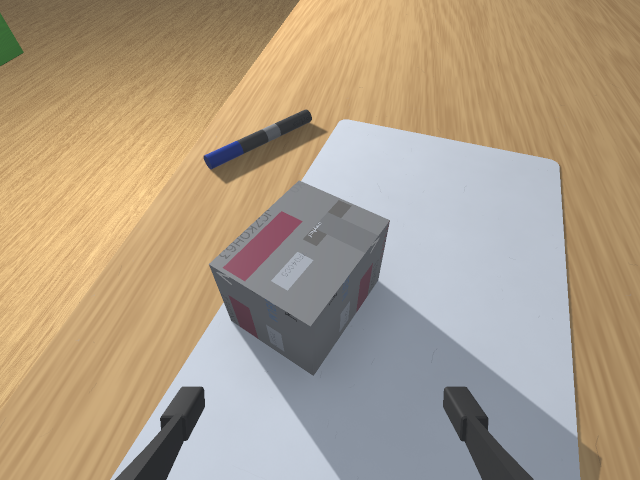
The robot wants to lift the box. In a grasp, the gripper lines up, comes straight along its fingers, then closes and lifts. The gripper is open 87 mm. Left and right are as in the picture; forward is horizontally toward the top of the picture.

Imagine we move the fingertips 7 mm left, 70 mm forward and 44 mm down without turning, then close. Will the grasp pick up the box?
No.
